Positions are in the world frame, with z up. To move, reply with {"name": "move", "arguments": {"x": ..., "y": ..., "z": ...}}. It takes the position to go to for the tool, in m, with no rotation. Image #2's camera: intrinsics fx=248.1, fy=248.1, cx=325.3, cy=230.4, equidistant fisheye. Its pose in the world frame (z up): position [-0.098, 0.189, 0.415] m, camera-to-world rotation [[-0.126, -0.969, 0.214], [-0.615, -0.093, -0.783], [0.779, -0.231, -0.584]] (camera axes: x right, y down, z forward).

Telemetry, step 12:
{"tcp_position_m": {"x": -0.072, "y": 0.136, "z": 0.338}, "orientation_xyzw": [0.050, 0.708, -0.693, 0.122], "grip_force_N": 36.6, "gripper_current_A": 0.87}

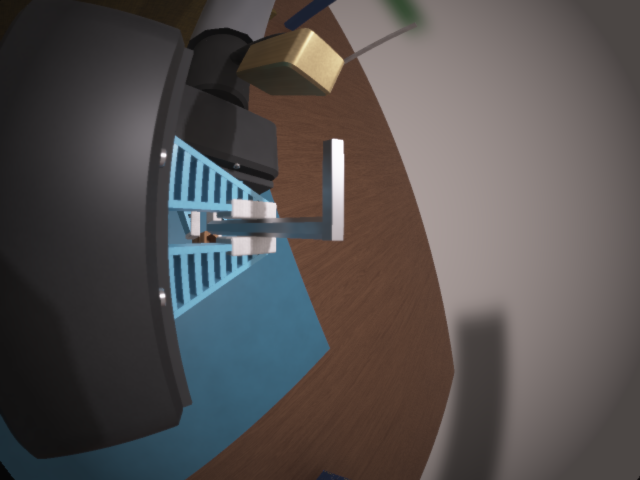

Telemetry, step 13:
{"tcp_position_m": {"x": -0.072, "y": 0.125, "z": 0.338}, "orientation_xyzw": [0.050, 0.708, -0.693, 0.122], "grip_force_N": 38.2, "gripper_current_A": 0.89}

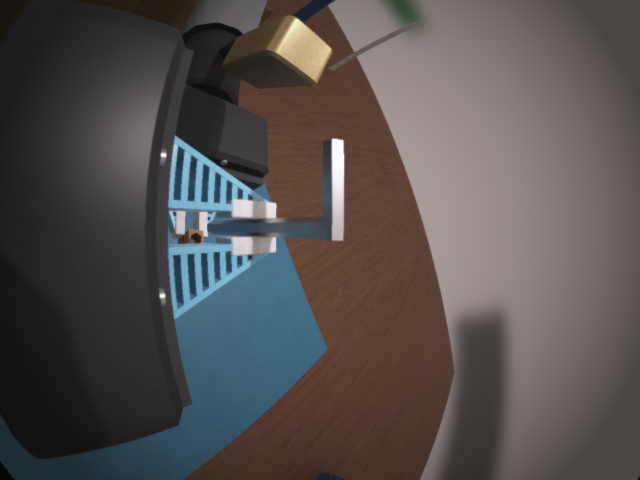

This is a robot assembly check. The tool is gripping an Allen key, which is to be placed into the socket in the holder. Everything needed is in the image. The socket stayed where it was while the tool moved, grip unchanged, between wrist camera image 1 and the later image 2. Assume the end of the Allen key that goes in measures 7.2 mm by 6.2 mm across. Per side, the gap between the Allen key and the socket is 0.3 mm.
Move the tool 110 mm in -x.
{"name": "move", "arguments": {"x": -0.182, "y": 0.125, "z": 0.338}}
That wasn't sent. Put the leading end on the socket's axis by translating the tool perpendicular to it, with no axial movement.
{"name": "move", "arguments": {"x": -0.075, "y": 0.125, "z": 0.338}}
